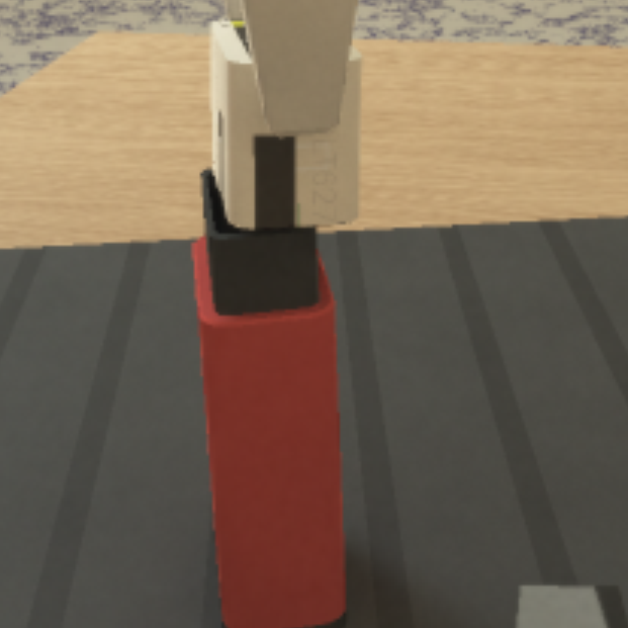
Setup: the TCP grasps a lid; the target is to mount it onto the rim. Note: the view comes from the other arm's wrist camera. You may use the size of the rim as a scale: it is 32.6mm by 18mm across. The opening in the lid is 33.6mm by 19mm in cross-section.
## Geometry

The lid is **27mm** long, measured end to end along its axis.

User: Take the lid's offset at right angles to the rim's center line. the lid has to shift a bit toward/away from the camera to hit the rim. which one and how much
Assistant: away, 3 mm
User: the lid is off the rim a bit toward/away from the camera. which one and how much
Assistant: toward, 3 mm
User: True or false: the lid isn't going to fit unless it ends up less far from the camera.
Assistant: False
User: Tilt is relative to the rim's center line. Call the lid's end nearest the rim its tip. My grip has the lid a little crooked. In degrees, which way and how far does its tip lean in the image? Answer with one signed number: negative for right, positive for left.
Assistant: 3°
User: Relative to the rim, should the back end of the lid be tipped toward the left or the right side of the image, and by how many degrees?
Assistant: Toward the left side, 3 degrees
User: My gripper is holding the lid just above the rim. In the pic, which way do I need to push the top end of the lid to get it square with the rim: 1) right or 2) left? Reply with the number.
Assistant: 2
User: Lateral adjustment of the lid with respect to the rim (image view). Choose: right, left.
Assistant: Left
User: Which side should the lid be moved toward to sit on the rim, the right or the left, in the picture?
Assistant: left
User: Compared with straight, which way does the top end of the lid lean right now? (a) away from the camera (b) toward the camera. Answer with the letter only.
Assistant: a
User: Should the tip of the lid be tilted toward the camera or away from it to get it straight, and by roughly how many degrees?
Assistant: Away from the camera, 3°
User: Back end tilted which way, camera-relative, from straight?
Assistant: Away from the camera.
